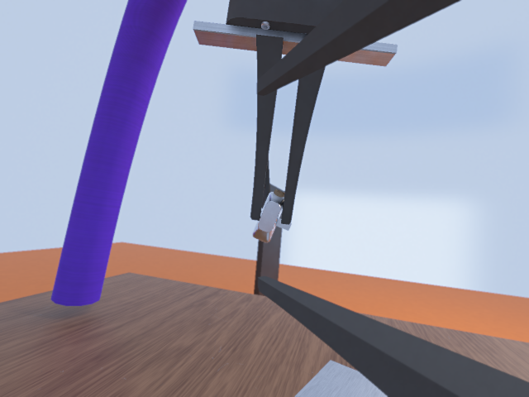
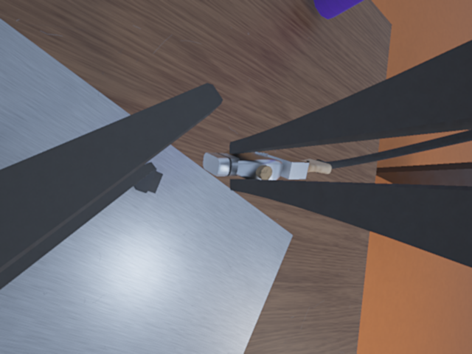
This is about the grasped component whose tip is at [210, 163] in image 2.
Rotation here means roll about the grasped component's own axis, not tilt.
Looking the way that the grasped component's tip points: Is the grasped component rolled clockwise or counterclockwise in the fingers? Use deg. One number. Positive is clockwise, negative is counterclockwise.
-15.2
